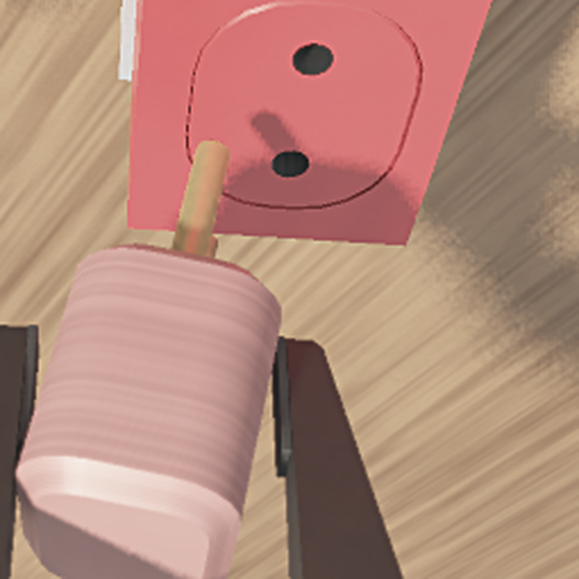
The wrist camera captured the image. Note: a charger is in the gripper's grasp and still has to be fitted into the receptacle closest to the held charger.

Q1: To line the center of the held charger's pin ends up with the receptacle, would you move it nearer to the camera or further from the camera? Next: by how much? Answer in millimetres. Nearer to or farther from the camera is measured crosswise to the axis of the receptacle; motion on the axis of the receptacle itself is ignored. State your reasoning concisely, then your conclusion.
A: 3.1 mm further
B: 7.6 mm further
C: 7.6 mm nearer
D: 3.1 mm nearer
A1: Tip at [208, 195], receptacle at [301, 114]
Gap along the axis ≈ 11.1 mm
Pushed straight in, it lands at [208, 135]
Its miss has a component of 16.8 px further from the camera
Scale that way ≈ 5.41 px/mm
Offset = 16.8 / 5.41 = 3.1 mm
=> D

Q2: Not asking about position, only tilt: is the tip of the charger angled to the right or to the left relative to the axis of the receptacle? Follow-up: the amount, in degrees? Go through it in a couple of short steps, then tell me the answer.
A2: Tip at [208, 195]
50 mm back along its center line: [124, 537]
If it were straight, that would be at [211, 530]
The difference has a component of 89.8 px to the left
At about 8.84 px/mm, that's 89.8 / 8.84 = 10.2 mm
Its back end leans asin(10.2 / 50) = 12° that way, so its tip points to the right
=> Right, 12°

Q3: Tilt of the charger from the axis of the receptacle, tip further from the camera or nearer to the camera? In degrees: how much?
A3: Nearer, 4°

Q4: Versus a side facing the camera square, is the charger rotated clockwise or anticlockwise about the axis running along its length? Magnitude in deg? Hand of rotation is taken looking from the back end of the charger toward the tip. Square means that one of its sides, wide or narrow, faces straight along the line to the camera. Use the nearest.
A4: Anticlockwise, 4°

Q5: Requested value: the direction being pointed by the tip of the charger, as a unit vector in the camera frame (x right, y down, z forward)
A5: [0.19, -0.86, 0.47]

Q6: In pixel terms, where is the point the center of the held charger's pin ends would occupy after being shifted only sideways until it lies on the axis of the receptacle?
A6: [304, 175]
